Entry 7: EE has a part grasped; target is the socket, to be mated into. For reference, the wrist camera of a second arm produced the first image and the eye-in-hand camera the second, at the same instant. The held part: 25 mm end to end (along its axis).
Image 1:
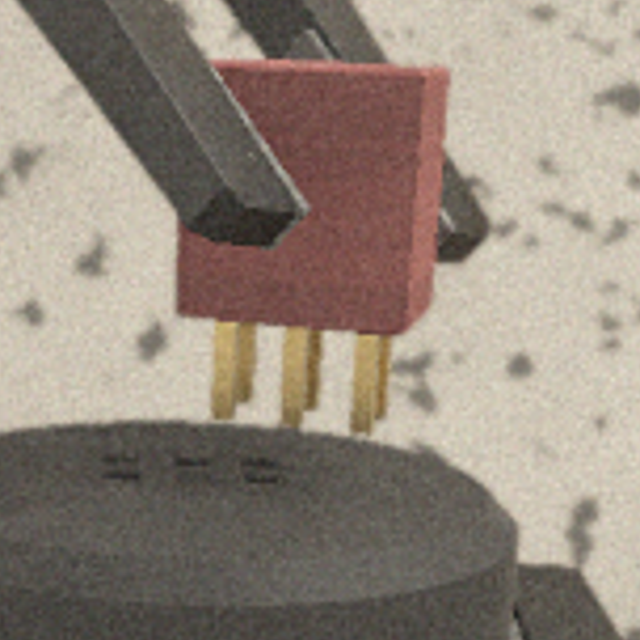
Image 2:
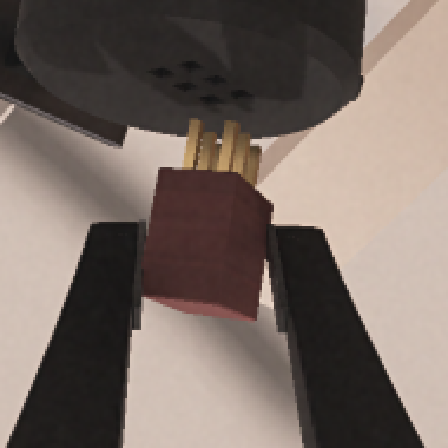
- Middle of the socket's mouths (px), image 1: (192, 468)
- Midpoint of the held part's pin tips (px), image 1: (299, 416)
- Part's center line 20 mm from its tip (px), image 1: (315, 134)
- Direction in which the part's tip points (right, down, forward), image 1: [-0.03, 0.96, 0.29]
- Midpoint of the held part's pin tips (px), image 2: (227, 134)
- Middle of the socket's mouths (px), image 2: (202, 84)
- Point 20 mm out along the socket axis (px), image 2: (183, 229)
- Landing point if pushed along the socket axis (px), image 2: (230, 105)
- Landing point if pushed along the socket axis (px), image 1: (297, 474)

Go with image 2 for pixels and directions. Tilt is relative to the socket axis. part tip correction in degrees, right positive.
-2.4

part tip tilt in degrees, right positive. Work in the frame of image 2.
2.4

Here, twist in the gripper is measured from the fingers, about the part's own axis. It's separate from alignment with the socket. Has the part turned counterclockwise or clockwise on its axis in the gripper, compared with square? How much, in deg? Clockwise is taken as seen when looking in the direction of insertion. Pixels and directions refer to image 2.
Counterclockwise, 23.2°

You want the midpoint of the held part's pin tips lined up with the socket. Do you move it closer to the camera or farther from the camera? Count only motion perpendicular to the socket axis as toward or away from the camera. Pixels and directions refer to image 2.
Closer

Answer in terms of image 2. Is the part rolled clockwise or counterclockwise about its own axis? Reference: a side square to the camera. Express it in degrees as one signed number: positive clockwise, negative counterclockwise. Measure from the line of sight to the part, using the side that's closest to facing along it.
-22.0

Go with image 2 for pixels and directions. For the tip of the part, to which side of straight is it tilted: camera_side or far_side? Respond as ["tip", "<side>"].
["tip", "camera_side"]

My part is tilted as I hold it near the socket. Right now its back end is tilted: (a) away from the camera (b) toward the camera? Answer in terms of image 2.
a

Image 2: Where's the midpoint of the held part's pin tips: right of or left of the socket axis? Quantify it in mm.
Right, 4.3 mm

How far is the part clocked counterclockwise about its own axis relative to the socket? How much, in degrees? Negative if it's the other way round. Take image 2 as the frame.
-19.2

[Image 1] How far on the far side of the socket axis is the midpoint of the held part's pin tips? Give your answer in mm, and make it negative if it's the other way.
-0.5

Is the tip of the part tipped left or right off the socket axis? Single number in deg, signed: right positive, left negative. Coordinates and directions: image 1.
-0.2
